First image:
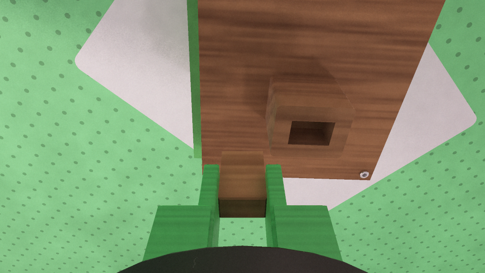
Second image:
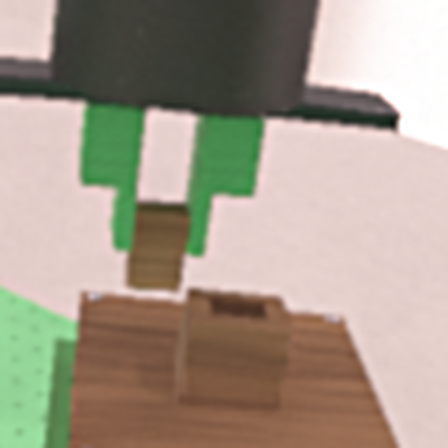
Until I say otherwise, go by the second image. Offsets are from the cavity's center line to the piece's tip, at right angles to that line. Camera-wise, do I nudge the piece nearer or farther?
farther
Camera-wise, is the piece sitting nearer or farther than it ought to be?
nearer
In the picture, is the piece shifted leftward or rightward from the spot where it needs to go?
It's shifted leftward.
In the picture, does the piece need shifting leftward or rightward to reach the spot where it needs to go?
It needs shifting rightward.
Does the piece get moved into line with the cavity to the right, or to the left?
right
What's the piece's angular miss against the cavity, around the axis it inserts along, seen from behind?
3 degrees counterclockwise
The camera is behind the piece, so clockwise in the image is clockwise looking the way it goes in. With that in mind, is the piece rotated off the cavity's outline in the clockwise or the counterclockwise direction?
It's rotated off in the counterclockwise direction.
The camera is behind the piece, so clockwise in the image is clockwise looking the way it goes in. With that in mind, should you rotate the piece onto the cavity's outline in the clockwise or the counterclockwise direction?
Rotate it in the clockwise direction.
